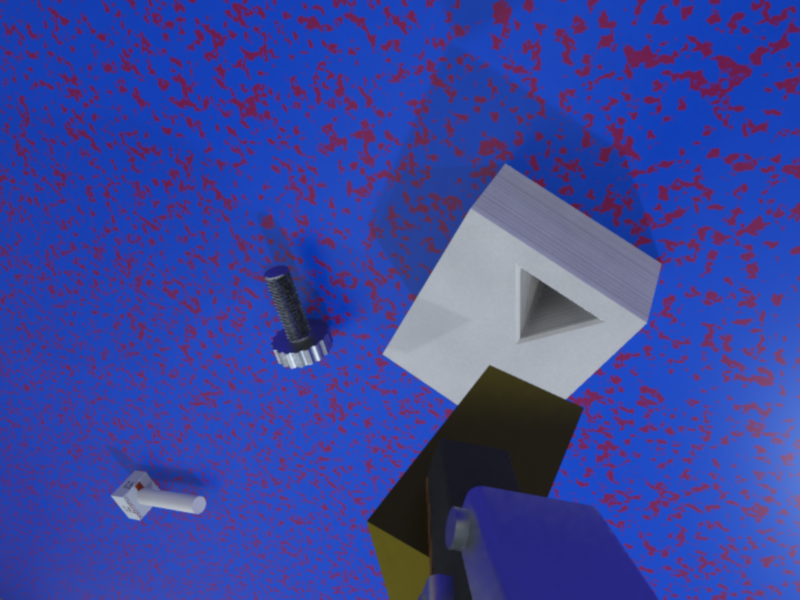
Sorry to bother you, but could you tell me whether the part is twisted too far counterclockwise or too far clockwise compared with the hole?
Counterclockwise
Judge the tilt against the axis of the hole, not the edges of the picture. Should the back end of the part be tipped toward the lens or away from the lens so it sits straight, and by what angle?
Away from the lens, 15°
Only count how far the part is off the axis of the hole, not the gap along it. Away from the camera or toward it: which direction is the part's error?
Away from the camera.
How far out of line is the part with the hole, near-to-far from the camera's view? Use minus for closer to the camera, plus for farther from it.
+2 mm
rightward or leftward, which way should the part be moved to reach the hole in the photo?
leftward
